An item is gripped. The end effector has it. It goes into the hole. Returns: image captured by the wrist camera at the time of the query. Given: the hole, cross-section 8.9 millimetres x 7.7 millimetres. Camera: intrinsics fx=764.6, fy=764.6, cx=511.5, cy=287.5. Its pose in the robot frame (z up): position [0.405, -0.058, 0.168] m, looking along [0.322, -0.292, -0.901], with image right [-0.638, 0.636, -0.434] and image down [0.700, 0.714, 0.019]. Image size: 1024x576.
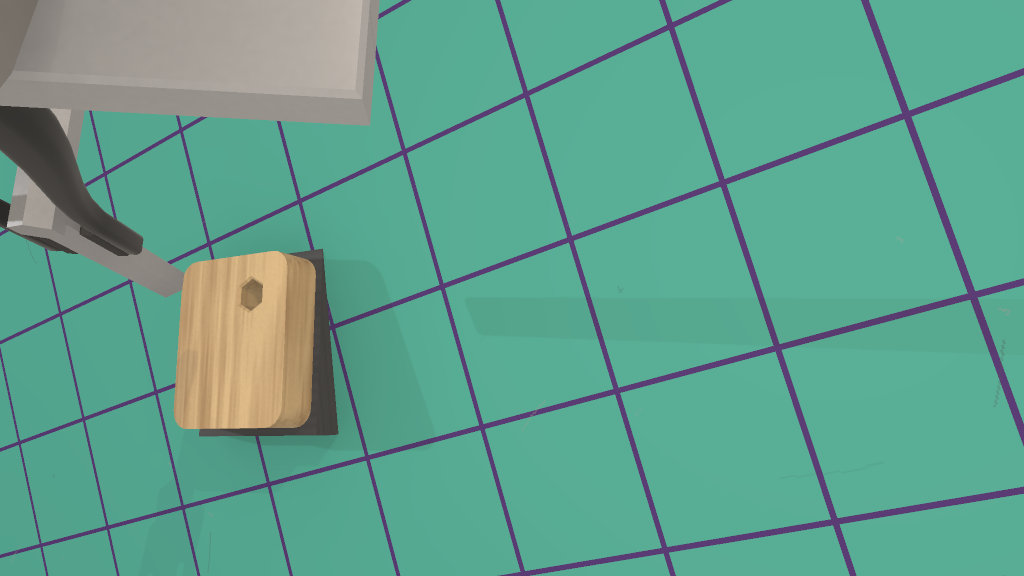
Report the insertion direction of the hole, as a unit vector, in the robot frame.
[0.11, 0.14, -0.98]

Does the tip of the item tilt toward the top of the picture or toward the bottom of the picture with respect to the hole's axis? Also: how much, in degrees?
8° down

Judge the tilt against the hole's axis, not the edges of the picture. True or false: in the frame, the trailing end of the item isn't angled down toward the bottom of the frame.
True

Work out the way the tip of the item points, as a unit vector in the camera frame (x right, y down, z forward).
[-0.06, 0.21, 0.98]

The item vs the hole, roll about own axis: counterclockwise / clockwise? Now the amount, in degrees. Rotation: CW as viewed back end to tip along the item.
2° clockwise

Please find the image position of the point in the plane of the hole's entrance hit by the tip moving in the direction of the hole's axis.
[238, 295]

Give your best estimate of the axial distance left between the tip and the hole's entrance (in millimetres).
22.6

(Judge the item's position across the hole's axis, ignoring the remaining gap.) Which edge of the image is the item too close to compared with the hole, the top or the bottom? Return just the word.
bottom

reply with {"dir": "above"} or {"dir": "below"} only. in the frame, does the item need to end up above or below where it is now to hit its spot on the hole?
{"dir": "above"}

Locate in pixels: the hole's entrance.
[250, 294]

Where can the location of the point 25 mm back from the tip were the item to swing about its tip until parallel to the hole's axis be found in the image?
[72, 262]

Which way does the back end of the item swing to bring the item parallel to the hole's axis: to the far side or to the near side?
Far side

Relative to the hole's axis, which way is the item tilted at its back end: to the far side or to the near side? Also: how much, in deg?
29° to the near side

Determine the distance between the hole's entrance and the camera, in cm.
21.8 cm

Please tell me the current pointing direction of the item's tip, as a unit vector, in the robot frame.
[0.50, -0.18, -0.85]

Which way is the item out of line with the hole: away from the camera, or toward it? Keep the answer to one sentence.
It is out of line away from the camera.

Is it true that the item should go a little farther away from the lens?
No

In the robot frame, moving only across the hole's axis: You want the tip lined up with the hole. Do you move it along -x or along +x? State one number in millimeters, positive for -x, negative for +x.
+3.1

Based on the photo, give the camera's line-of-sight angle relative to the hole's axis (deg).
46

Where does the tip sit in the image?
[168, 281]

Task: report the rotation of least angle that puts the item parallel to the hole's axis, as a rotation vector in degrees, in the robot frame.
[17, 24, 5]

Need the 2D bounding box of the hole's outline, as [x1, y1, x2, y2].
[239, 279, 261, 309]

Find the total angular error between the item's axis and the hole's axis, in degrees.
30
